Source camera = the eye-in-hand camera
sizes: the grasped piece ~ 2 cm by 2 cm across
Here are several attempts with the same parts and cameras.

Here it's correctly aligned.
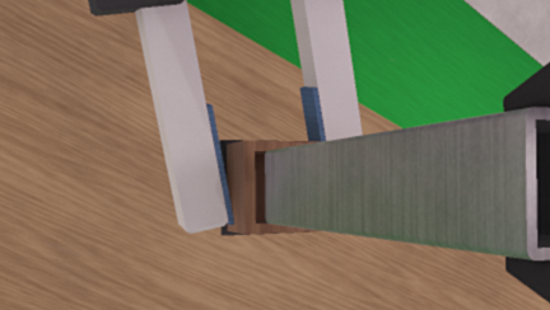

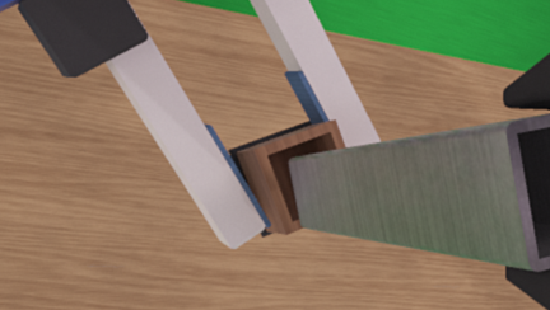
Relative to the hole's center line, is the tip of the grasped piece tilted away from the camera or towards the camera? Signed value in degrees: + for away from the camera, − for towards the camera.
4
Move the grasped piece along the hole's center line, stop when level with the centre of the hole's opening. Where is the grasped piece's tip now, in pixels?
(316, 187)

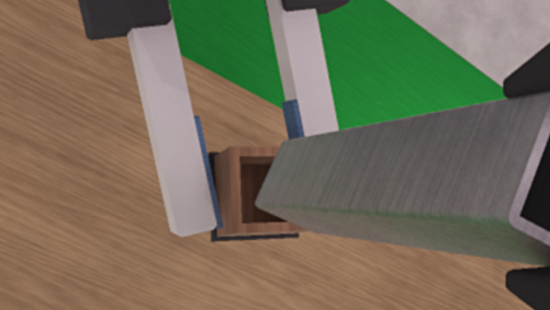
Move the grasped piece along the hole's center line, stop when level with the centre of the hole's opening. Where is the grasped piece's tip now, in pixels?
(273, 196)

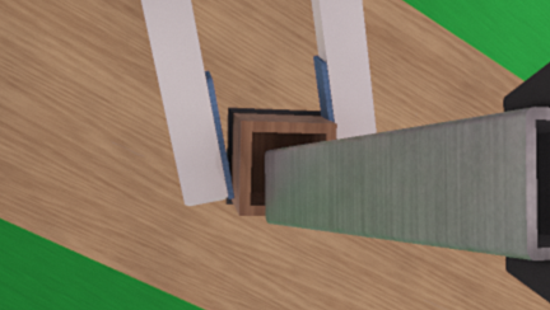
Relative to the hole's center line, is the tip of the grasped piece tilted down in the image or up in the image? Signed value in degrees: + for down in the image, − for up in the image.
10
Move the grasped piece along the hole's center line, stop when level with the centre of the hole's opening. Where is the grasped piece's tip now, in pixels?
(298, 184)

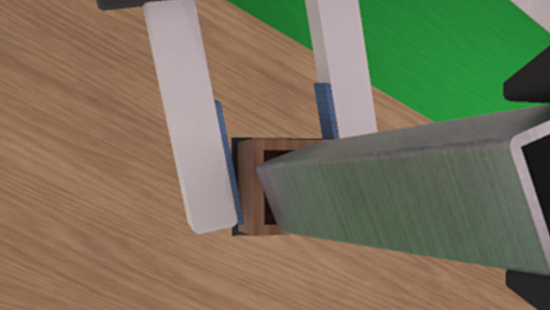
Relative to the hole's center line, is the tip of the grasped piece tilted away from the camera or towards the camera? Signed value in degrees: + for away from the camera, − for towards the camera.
-3
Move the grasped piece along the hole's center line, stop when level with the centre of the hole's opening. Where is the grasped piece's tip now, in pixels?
(300, 186)

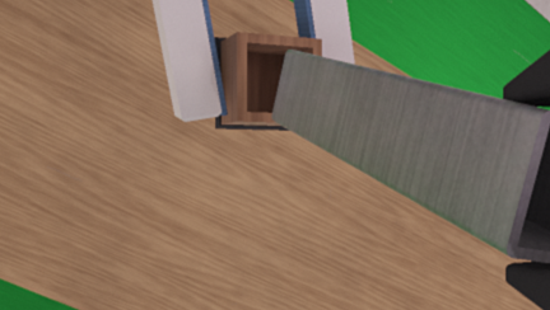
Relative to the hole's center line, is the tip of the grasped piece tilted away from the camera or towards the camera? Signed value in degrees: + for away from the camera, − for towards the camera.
5
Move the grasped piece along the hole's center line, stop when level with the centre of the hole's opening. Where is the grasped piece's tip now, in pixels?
(286, 98)

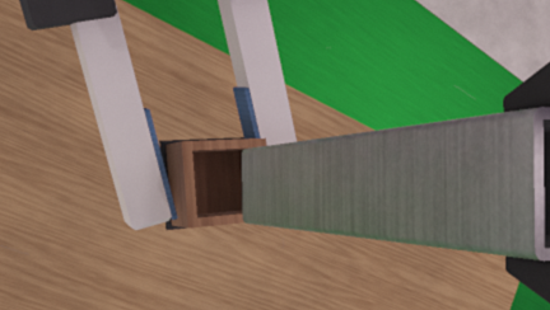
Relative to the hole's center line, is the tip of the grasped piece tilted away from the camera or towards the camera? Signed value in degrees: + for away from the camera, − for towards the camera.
0
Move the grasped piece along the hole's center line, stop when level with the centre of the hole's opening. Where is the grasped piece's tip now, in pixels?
(237, 186)

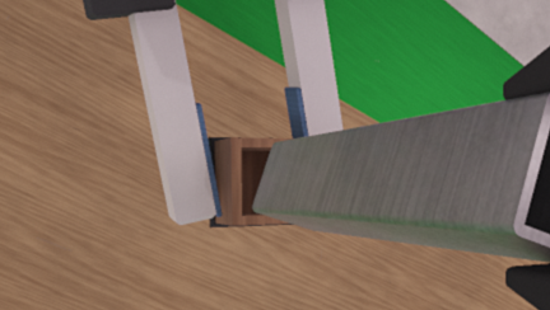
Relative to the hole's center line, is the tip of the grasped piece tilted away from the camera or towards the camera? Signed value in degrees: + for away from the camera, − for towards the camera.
0
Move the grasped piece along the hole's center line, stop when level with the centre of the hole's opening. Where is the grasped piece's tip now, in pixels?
(269, 187)
